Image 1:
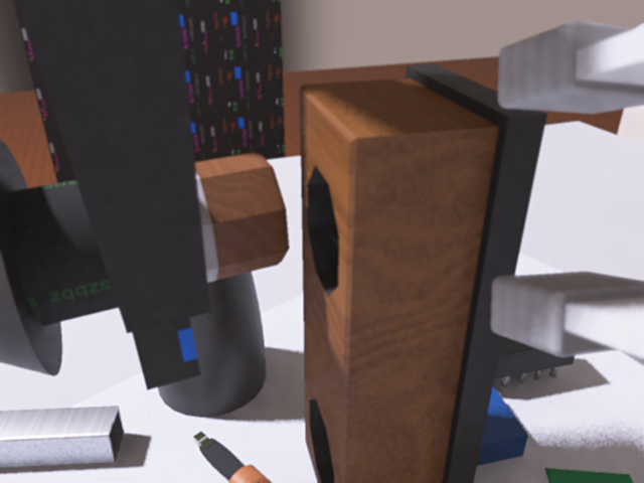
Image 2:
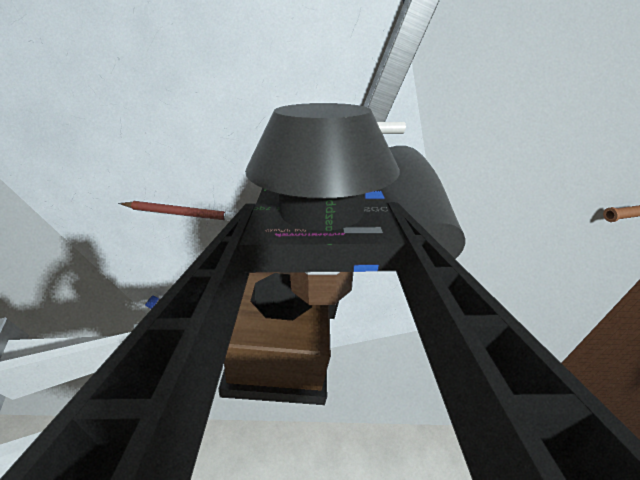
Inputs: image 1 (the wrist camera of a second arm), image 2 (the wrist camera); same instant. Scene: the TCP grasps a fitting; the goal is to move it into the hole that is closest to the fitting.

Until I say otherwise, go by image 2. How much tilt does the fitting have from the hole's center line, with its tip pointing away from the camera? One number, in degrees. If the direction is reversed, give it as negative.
-2

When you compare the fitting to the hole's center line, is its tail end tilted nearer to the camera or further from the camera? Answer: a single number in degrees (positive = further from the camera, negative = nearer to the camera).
2

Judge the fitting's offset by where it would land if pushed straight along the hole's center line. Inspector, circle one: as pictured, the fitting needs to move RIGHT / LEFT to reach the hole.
Left

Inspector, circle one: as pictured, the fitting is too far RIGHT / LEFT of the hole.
Right

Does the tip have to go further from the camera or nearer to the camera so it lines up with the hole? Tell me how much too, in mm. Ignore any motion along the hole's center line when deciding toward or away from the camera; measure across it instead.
nearer, 1.8 mm
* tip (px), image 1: (271, 208)
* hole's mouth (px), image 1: (321, 231)
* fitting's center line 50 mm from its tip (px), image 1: (78, 248)
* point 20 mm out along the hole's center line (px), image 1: (241, 241)
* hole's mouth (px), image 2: (282, 294)
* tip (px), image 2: (321, 284)
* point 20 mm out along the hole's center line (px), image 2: (285, 265)
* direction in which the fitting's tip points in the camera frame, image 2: [0.00, 0.85, 0.53]
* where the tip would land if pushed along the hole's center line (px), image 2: (319, 296)
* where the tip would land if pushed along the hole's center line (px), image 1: (304, 205)

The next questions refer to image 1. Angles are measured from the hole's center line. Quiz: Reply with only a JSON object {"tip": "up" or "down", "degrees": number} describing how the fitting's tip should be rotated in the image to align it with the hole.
{"tip": "down", "degrees": 6}

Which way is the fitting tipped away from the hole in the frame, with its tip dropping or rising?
rising
